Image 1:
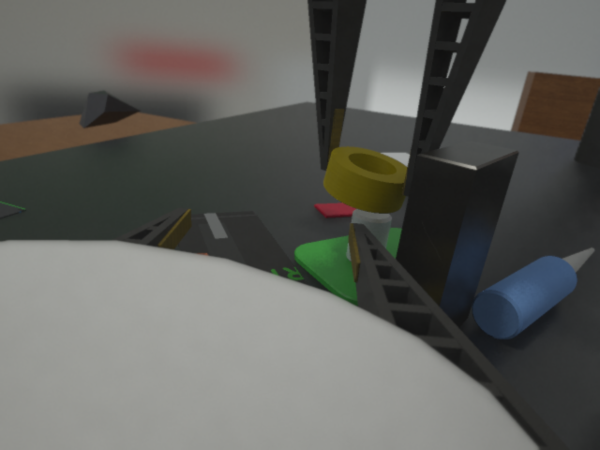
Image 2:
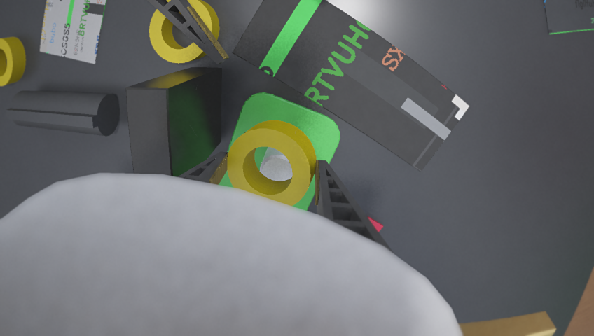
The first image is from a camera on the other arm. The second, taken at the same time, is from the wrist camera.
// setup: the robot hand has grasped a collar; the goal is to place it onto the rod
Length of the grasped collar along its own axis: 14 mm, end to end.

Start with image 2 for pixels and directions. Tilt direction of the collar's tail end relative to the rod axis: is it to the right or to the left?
left
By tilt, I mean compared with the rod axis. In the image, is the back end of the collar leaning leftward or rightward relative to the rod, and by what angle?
Leftward, 10°
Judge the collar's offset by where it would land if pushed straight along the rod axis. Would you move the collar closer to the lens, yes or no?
No
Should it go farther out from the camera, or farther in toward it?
Farther out from the camera, 11.7 mm.
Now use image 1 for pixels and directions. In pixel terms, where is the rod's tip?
(372, 212)
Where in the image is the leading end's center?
(362, 192)
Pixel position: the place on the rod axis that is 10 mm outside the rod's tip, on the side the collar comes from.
(376, 192)
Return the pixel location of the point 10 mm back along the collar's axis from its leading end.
(369, 171)
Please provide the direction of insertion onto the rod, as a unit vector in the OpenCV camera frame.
[-0.09, 0.92, 0.39]
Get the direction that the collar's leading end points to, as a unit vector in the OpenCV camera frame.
[-0.23, 0.84, 0.49]
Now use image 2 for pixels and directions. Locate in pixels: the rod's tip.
(277, 172)
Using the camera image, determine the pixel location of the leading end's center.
(276, 159)
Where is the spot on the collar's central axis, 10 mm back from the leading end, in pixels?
(269, 167)
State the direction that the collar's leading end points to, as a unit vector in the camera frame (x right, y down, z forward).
[0.23, -0.35, 0.91]
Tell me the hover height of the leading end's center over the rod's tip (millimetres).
11.8
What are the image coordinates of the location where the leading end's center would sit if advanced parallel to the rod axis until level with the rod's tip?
(279, 149)
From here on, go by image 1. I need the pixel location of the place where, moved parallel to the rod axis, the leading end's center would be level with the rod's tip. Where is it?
(358, 218)
